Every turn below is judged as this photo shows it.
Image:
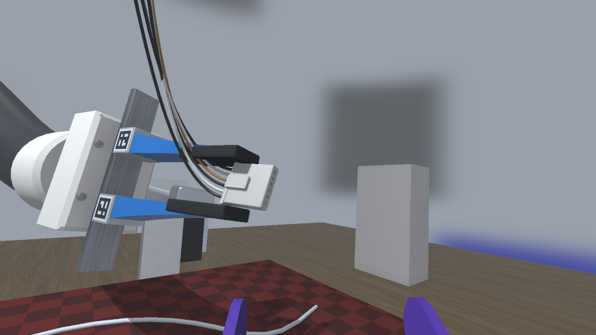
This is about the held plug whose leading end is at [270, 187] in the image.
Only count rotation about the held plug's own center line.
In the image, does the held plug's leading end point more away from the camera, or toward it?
Toward
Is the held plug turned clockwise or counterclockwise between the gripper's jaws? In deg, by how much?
11.7 degrees clockwise
